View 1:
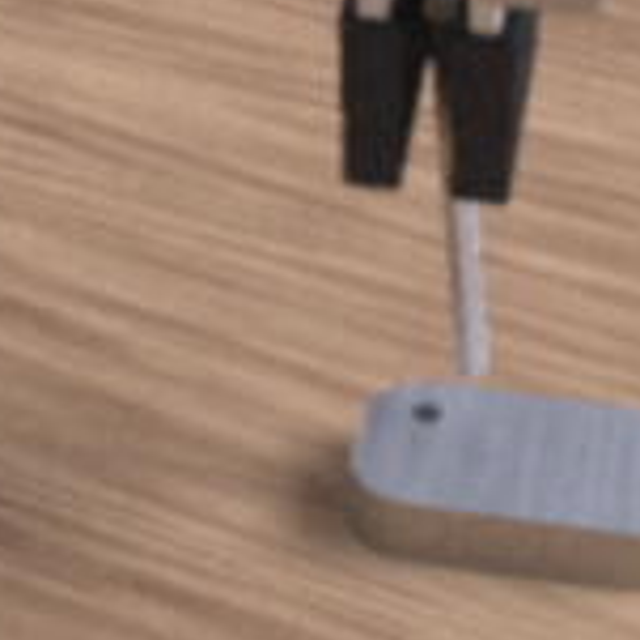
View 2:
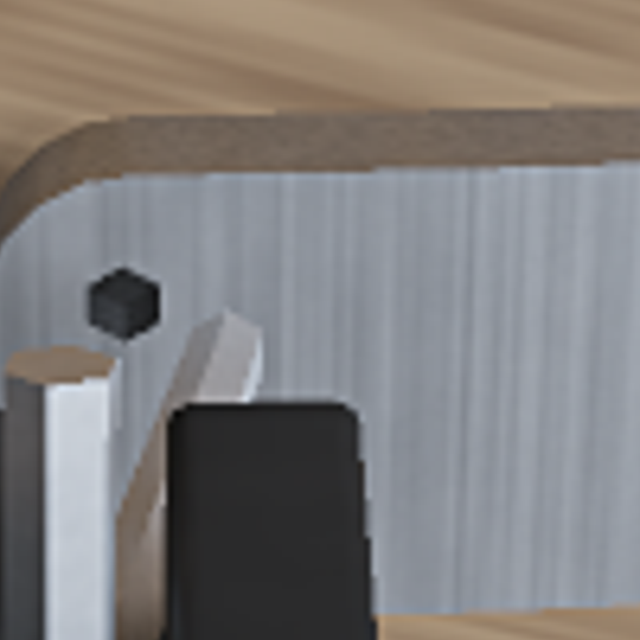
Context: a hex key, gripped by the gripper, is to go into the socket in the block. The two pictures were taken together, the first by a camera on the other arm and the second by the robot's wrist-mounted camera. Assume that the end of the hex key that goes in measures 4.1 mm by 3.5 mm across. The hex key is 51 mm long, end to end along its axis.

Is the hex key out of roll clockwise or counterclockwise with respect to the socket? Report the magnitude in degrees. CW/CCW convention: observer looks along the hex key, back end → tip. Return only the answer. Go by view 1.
Clockwise, 1°

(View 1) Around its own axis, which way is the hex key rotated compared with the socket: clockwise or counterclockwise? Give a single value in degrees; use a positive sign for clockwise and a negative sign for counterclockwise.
1

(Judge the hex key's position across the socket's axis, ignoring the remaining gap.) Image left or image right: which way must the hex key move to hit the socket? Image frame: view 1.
Image left

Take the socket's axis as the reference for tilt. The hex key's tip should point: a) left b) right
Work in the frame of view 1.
a

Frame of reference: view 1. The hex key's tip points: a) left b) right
b

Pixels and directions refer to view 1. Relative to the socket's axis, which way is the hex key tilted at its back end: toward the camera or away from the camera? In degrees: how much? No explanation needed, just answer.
Away, 6°

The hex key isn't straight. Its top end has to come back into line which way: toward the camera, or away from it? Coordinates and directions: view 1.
toward

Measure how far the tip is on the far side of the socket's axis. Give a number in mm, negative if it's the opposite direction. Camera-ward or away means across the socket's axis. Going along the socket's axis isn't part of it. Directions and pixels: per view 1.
0.2
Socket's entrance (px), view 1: (427, 413)
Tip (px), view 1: (472, 372)
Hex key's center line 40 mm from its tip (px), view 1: (447, 70)
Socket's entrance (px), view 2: (123, 304)
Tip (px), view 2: (228, 346)
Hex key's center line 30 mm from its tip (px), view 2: (138, 592)
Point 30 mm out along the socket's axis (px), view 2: (130, 587)
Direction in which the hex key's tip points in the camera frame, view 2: [0.17, -0.11, 0.98]
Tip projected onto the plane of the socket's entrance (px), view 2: (222, 293)
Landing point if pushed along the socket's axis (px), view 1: (468, 416)
